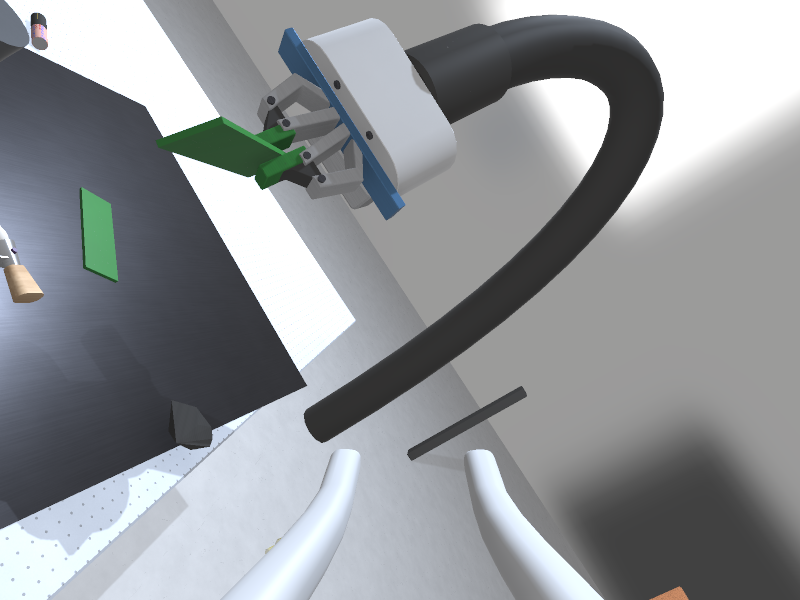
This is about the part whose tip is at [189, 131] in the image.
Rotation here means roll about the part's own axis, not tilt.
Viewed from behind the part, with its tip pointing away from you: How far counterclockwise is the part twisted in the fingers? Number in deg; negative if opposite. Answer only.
+15
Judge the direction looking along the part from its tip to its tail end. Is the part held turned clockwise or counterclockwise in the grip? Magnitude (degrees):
15° clockwise
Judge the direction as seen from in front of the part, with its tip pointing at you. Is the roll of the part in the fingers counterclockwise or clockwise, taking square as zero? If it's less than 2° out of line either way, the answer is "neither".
clockwise
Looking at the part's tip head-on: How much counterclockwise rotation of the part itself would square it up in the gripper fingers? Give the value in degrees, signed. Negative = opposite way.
+15
